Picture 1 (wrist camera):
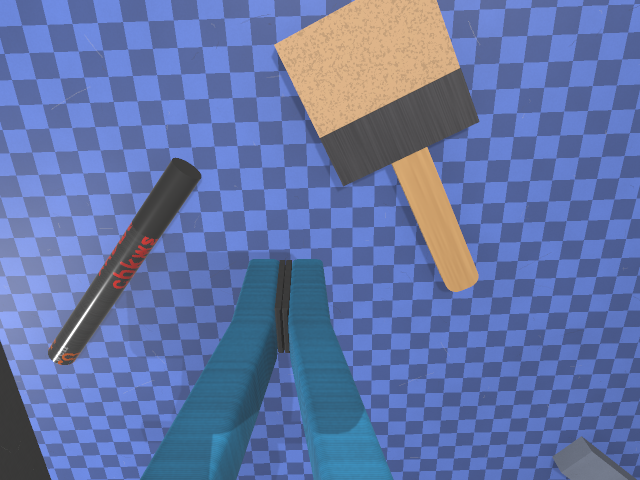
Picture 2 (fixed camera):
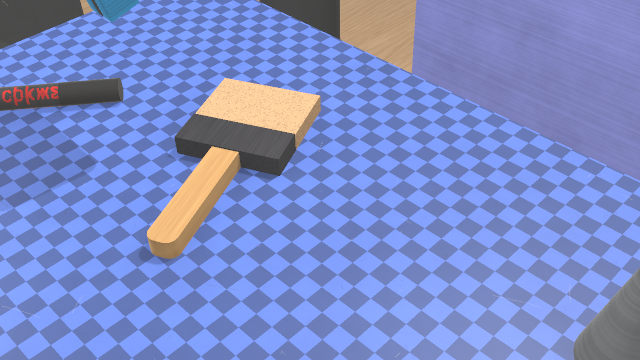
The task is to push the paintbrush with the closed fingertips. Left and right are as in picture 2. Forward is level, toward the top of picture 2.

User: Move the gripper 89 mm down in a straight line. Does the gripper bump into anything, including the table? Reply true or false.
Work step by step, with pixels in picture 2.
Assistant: Path of the gripper's tip: (115, 5) to (145, 133)
Height above the table: 97 mm to 8 mm
Nothing is in the way.
Answer: false
